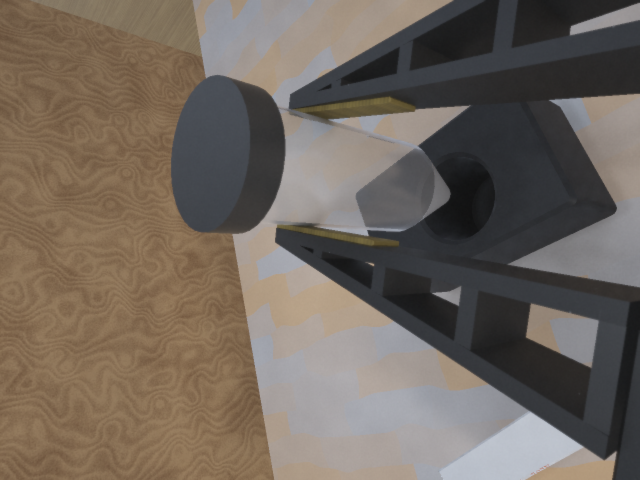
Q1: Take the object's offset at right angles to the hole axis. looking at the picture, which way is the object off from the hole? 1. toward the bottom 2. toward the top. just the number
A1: 2
